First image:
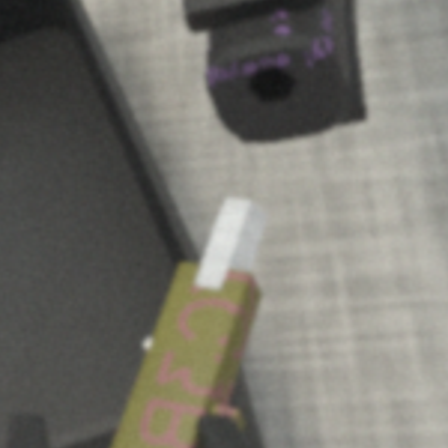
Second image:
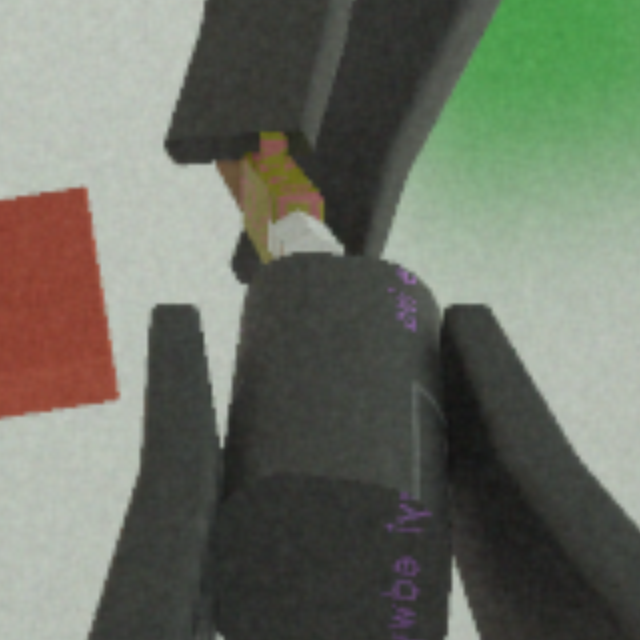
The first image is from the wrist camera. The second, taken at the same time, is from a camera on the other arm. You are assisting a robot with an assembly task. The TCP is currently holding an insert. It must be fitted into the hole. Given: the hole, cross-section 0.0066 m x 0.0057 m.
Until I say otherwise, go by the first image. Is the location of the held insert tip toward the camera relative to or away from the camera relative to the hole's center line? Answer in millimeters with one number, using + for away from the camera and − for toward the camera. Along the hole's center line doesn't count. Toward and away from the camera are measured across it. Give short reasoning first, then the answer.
The first image: tip at (244, 211), hole at (271, 84)
The second image: tip at (314, 263), hole at (363, 341)
Let g be the gap along the axis, d the offset away from the first image's camera, and s the offset to the right in the first image
s ≈ -3.1 mm
In the first image it looks 15.9 mm out along the axis: 0.58 g + 0.81 d + 0.01 s = 15.9
In the second image it looks 6.9 mm out along the axis: 0.56 g - 0.22 d + 0.8 s = 6.9
Solving: g = 19.1 mm, d = 6.0 mm
=> 6.0
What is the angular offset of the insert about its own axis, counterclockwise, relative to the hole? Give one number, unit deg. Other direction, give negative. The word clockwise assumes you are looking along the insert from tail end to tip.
-3
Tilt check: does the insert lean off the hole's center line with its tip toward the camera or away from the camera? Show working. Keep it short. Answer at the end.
If it were straight, the insert would be seen about 41° from end-on
It's seen about 58° from end-on
Its tail end leans 58 - 41 = 17° away from the camera, so its tip points toward the camera
=> toward
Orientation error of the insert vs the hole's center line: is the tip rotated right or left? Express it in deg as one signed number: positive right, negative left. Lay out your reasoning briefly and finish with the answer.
Tip at (244, 211)
30 mm back along its center line: (170, 424)
If it were straight, that would be at (240, 396)
The difference has a component of 71.6 px left
At about 9.39 px/mm, that's 71.6 / 9.39 = 7.6 mm
Its tail end leans asin(7.6 / 30) = 15° that way, so its tip points right
=> 15
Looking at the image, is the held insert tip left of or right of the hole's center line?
left
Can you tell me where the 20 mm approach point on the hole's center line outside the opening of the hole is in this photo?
(271, 180)
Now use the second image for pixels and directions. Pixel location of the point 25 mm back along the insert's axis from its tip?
(278, 209)
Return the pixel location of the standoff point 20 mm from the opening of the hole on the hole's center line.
(366, 221)
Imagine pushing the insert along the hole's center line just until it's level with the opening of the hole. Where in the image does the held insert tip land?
(305, 381)
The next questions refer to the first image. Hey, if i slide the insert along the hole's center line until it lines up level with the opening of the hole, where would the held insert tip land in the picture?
(246, 119)
